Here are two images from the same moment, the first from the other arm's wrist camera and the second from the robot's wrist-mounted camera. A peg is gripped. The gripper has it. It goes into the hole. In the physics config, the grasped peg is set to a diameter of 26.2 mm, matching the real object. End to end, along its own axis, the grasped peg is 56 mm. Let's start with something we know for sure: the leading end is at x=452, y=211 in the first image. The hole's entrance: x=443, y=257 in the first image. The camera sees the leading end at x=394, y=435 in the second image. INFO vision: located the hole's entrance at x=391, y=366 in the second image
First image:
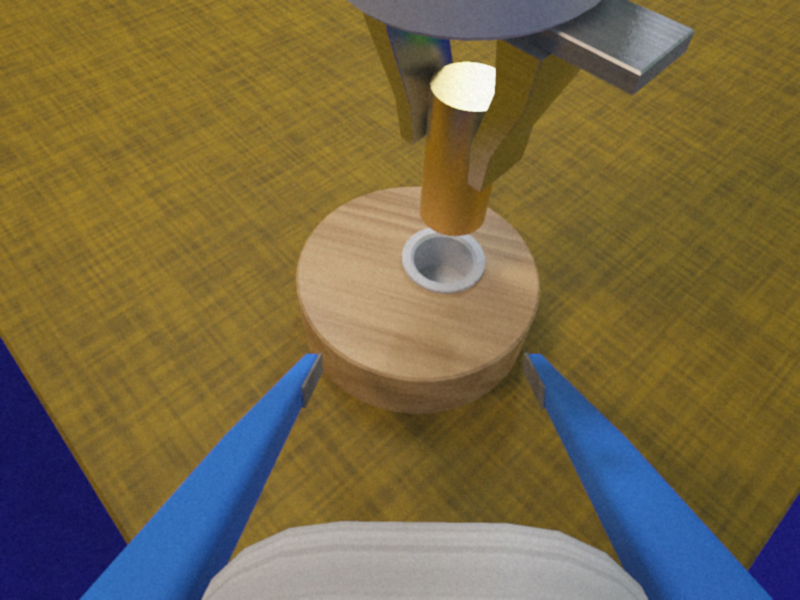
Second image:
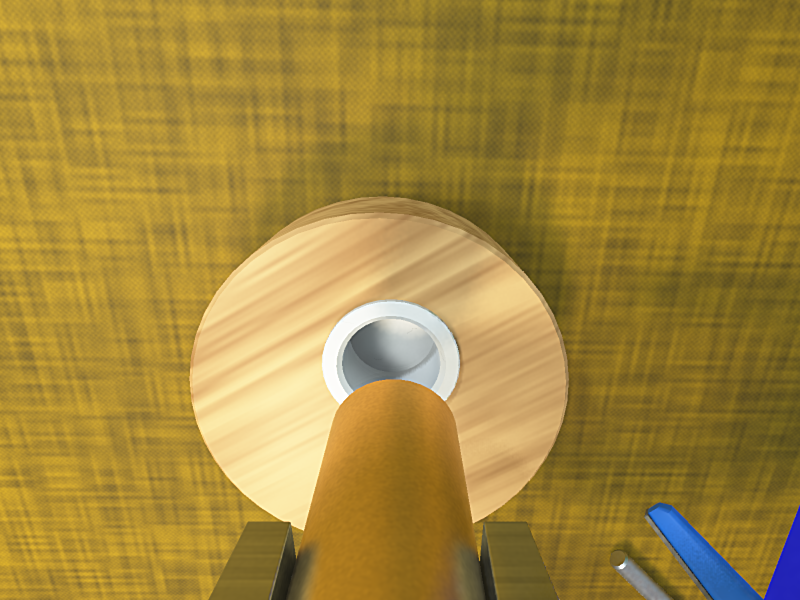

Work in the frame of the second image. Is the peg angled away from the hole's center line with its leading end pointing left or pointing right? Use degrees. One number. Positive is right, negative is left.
+1
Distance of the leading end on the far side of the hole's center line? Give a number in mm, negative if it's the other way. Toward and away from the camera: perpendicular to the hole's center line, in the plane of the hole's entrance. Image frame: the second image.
+0.3
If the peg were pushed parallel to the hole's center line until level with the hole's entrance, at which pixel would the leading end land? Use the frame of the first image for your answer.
x=444, y=259
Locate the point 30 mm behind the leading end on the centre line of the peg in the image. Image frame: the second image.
x=388, y=555
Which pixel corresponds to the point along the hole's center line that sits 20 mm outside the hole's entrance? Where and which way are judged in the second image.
x=390, y=408
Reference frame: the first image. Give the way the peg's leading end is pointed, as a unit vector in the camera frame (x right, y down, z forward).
[-0.04, 0.59, 0.81]
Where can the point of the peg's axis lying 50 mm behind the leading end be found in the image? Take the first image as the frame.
x=469, y=101
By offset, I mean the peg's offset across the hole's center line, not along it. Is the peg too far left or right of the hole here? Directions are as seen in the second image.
right
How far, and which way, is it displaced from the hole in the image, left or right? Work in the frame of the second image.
1.0 mm right
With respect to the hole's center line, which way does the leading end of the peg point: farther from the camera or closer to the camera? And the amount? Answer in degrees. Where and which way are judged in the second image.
Farther, 1 deg
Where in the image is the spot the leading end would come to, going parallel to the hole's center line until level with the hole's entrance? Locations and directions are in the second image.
x=394, y=368
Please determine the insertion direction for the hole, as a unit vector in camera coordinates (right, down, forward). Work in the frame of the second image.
[-0.02, -0.34, 0.94]
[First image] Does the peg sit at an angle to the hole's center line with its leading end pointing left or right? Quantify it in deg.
0 deg
